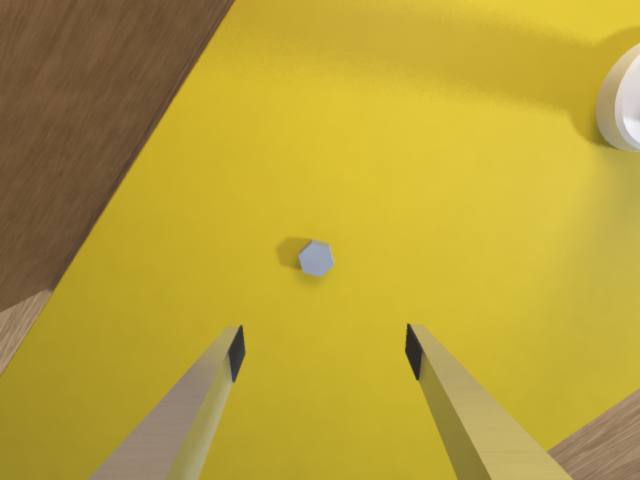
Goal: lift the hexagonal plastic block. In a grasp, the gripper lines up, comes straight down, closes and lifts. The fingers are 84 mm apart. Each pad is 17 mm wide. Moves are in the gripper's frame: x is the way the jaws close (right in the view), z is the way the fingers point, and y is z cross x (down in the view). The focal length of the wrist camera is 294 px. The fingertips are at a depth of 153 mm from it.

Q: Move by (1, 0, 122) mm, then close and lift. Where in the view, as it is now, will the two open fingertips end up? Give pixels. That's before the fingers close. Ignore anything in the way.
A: (278, 256) and (370, 255)

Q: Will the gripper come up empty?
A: Yes.

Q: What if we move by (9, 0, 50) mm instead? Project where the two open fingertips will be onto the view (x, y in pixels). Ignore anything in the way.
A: (275, 293) and (398, 292)

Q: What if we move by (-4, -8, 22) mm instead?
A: (246, 304) and (390, 303)

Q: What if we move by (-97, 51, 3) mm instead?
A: (88, 412) and (231, 410)

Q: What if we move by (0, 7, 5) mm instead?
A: (247, 343) and (402, 342)

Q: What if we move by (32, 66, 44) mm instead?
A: (311, 378) and (427, 377)

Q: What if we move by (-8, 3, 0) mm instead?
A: (229, 344) and (390, 342)

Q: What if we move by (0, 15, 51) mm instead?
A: (264, 311) and (384, 310)

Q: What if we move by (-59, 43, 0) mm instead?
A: (148, 405) and (295, 403)
